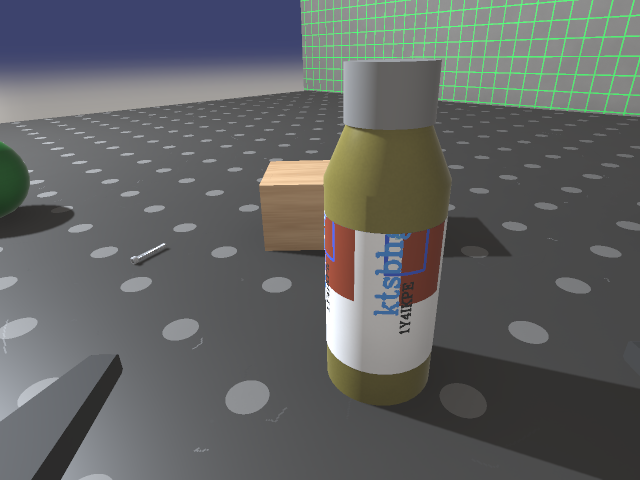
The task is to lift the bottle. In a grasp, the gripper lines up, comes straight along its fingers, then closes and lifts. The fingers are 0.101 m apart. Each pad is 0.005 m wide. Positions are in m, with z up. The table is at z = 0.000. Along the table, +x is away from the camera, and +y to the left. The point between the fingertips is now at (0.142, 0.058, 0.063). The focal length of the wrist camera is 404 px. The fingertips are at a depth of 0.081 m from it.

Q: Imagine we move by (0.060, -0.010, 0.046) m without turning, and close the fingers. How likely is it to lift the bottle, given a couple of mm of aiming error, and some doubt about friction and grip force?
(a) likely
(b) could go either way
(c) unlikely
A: b

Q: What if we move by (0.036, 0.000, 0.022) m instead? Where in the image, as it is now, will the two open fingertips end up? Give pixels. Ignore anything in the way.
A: (162, 196) and (556, 186)

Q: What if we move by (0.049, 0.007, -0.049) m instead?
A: (193, 372) and (472, 365)

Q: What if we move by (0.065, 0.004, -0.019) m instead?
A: (201, 278) and (476, 271)

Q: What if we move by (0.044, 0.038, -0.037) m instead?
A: (92, 356) and (389, 348)

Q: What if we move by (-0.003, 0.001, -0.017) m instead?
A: (130, 432) and (606, 420)

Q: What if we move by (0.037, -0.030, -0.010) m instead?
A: (287, 297) and (633, 288)

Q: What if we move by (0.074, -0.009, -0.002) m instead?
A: (234, 223) and (510, 216)
